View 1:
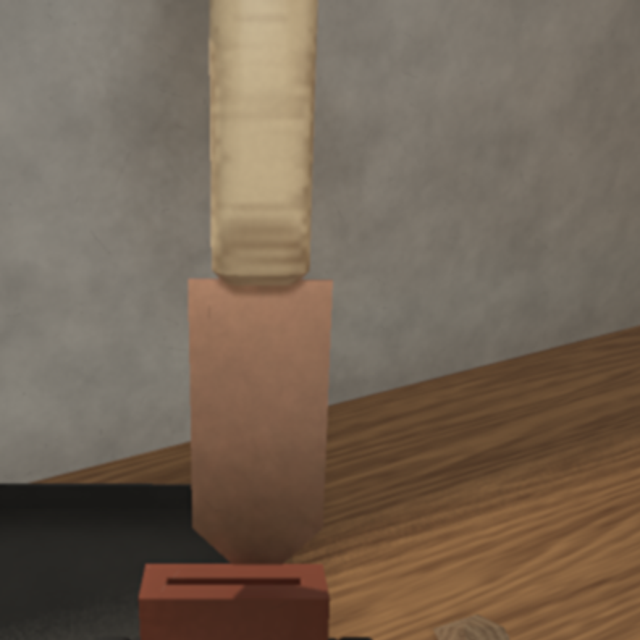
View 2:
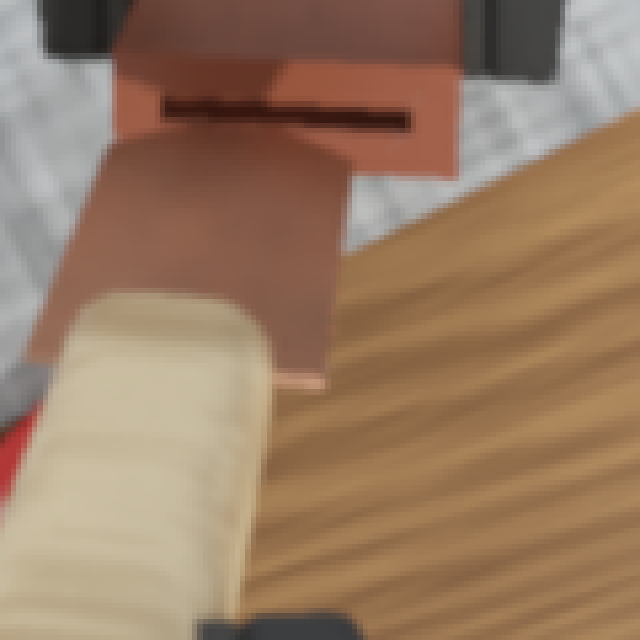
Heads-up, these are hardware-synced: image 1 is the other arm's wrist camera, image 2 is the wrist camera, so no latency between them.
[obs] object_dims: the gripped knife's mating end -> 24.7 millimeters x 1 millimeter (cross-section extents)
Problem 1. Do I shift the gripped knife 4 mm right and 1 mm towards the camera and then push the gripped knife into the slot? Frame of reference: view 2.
Yes. It's already straight, so go ahead.

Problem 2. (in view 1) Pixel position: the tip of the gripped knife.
(257, 563)

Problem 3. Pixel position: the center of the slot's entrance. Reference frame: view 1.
(234, 581)

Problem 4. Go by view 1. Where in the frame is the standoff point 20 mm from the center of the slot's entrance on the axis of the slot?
(234, 487)

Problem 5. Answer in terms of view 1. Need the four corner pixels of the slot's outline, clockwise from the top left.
(167, 577), (300, 577), (301, 584), (166, 584)

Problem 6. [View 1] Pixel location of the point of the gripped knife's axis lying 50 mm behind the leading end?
(259, 310)

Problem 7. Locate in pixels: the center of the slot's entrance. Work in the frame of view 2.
(283, 115)

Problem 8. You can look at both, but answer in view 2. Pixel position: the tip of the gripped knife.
(237, 128)

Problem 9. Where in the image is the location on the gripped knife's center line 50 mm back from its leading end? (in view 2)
(179, 341)

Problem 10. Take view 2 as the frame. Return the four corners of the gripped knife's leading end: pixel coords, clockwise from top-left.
(191, 122), (284, 128), (284, 133), (191, 127)

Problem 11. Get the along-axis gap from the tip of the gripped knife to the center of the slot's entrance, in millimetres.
4 mm

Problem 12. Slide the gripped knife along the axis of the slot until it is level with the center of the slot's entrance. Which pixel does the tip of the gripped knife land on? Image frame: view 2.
(241, 115)

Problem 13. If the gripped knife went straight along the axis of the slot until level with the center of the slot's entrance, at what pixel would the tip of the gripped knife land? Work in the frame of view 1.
(257, 580)

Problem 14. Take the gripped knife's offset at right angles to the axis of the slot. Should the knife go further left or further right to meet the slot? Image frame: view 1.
left

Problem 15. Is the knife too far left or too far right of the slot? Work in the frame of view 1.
right
